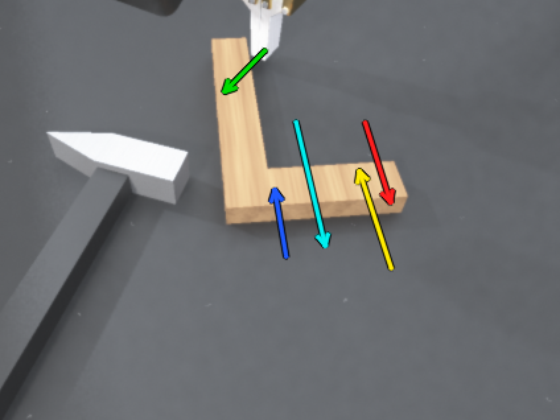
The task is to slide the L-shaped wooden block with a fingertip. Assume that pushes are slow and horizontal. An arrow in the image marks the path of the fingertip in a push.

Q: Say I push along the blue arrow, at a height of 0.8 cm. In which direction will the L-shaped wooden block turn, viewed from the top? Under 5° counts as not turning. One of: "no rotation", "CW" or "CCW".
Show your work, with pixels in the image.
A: The push goes from [286, 256] to [274, 190].
In the image, it goes mostly up.
The center of mass is at [266, 138].
The push's line passes through the center of mass.
Pushing up, through the center of mass, slides it with almost no turn.
Answer: no rotation
